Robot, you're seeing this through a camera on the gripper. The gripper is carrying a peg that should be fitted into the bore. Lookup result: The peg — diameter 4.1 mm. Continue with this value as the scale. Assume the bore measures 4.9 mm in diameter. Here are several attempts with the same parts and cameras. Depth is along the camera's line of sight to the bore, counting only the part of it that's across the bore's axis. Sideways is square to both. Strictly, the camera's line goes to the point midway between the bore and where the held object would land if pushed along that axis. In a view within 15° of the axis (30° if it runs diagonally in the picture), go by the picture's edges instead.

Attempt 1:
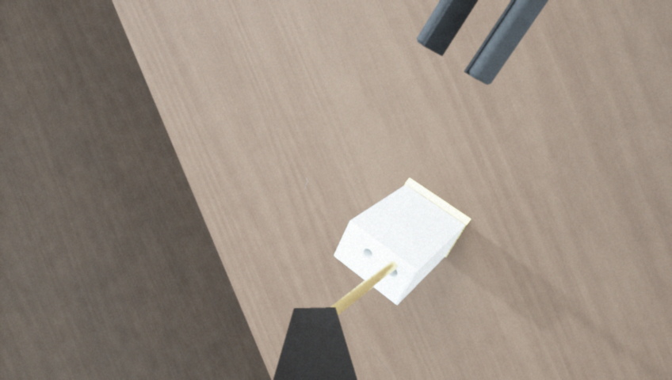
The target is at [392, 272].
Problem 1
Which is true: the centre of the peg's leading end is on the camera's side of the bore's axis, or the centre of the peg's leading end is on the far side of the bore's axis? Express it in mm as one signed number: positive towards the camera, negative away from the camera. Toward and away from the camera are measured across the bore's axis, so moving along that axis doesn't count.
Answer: 3
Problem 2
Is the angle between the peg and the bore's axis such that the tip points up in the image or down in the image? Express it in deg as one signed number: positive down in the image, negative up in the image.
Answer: 2

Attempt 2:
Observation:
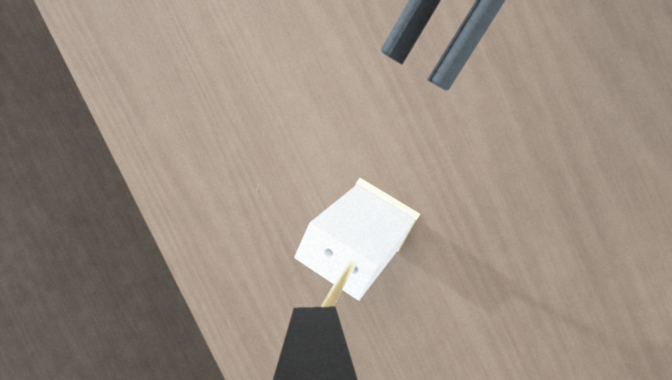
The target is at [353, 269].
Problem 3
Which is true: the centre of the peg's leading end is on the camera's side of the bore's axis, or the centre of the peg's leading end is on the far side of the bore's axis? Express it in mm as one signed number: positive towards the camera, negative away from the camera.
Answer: 2
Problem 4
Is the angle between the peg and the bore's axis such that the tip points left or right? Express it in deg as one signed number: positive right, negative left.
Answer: -6

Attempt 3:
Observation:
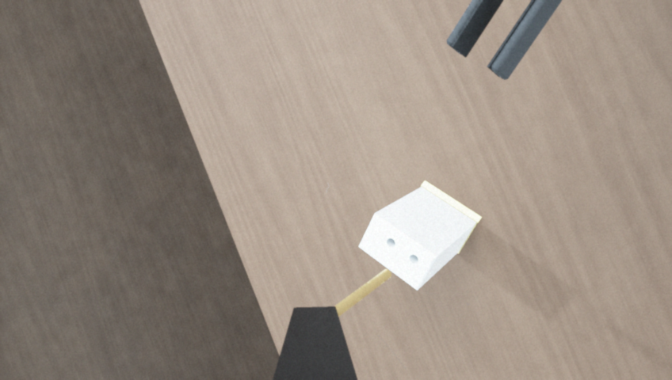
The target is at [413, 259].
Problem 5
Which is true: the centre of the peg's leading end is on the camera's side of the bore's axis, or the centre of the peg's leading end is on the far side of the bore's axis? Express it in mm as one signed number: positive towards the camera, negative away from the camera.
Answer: 2
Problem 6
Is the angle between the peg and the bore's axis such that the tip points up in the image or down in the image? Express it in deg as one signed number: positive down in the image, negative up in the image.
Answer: 1

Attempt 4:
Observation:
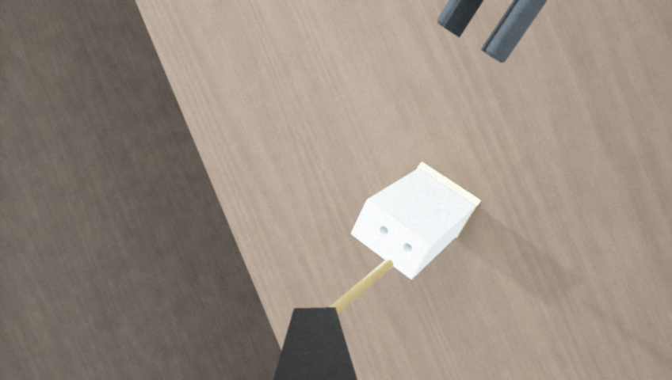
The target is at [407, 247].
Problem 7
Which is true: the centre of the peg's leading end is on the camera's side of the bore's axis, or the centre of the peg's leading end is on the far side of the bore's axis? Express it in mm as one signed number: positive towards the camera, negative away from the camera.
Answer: 0
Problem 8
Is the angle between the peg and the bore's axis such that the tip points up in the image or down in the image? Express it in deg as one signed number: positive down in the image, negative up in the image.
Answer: 0

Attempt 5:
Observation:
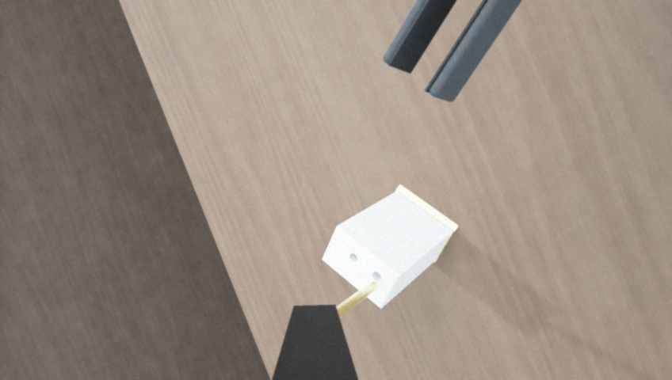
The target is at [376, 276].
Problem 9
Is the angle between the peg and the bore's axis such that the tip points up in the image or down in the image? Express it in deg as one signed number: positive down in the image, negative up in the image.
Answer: 1

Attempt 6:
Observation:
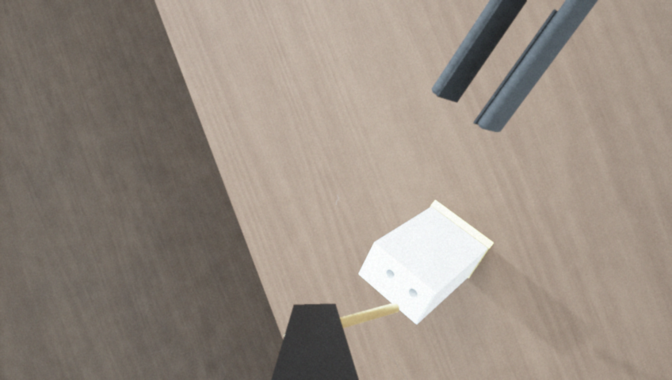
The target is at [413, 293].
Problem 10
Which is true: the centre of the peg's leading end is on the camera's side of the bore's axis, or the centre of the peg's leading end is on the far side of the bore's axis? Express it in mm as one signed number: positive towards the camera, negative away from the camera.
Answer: 0
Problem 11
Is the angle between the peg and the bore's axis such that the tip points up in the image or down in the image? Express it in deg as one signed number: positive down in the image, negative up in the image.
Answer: 12

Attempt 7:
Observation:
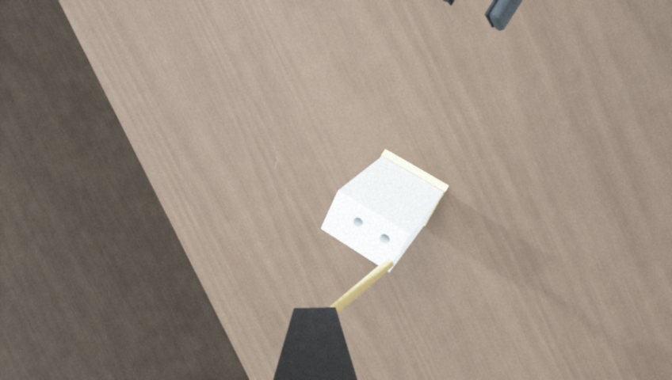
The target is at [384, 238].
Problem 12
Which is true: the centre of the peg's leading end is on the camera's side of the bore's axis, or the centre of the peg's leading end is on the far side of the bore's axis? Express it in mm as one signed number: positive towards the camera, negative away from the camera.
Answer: -7
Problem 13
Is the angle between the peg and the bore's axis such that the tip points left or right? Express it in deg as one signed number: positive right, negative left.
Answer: 8

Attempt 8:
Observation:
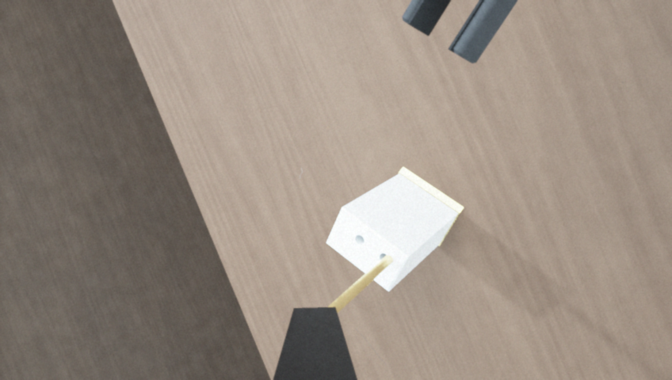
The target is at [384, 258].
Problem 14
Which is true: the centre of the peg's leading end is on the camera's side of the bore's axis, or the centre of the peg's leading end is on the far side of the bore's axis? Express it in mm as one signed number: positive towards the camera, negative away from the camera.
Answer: 2
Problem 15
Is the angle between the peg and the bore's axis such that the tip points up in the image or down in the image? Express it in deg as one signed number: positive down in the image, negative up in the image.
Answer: -1
